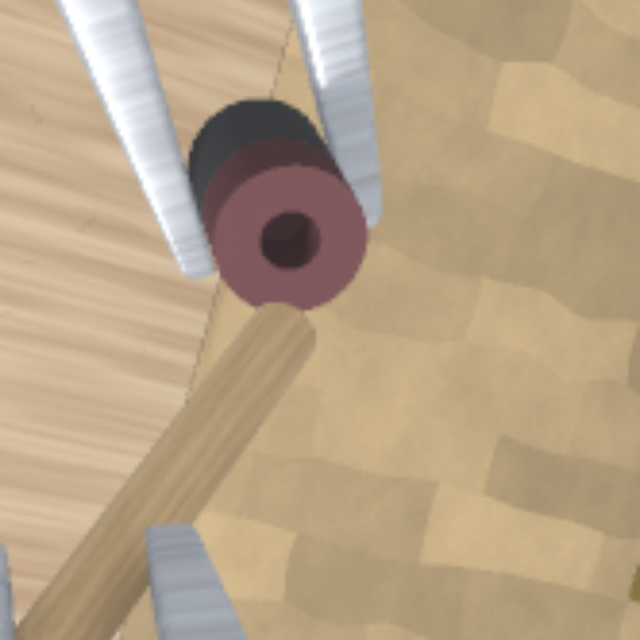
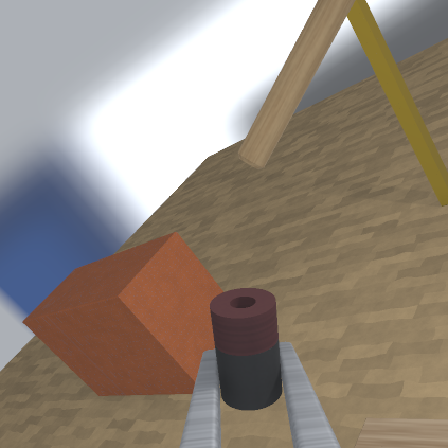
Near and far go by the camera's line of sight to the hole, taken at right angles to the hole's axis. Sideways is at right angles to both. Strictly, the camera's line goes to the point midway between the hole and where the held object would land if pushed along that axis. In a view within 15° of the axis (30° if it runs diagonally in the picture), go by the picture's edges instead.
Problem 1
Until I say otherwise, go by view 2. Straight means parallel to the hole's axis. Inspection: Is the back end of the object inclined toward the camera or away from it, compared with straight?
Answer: The back end is inclined 6.9° away from the camera.
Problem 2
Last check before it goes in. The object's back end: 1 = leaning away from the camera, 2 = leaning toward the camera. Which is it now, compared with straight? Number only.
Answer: 1
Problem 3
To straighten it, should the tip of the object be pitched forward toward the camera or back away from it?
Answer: The tip should be pitched back away from the camera.
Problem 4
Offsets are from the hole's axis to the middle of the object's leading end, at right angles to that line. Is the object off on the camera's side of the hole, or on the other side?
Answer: the camera's side
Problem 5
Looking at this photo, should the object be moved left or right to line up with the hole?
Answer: It should be moved left.
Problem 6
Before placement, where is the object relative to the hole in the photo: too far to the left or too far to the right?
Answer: It's too far to the right.
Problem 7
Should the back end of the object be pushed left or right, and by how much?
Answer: Left, 33.9°
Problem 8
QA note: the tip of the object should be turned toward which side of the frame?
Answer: Right
